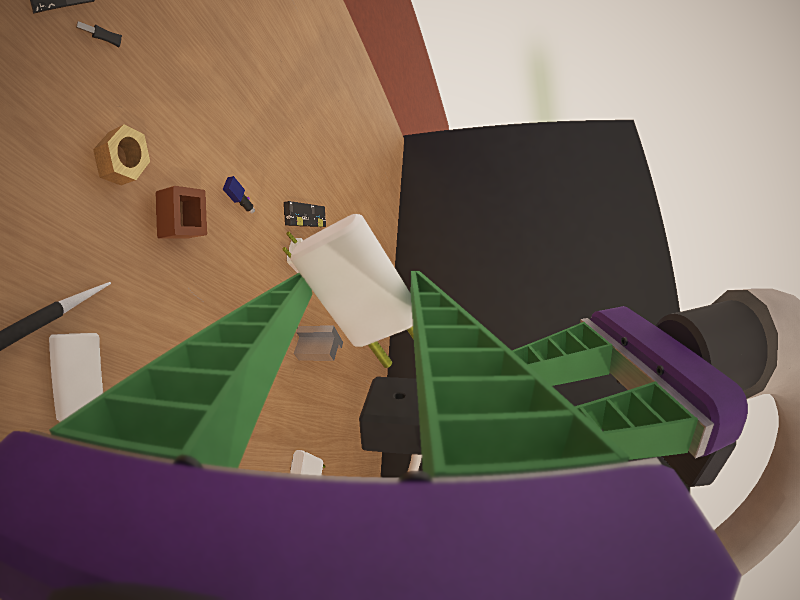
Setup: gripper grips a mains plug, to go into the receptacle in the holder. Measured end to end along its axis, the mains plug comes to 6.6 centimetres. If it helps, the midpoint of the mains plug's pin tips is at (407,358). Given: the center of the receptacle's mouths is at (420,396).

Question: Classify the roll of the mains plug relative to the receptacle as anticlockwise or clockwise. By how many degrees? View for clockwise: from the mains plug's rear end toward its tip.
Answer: 0 deg
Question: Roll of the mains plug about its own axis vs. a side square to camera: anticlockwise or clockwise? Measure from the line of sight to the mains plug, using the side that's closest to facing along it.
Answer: Clockwise
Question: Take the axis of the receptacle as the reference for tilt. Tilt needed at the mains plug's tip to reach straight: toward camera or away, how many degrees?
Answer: Toward, 10°
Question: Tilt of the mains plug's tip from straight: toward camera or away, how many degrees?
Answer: Away, 10°
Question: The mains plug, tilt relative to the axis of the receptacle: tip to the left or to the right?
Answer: Right
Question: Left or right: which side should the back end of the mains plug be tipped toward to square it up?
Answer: Right
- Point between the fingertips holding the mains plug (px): (360,282)
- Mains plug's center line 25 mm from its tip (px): (378,315)
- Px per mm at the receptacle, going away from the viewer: 1.2
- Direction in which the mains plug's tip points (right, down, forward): [0.48, 0.75, 0.45]
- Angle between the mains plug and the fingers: 82 deg
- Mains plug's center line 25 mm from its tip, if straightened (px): (406,304)
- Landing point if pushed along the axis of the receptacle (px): (407,395)
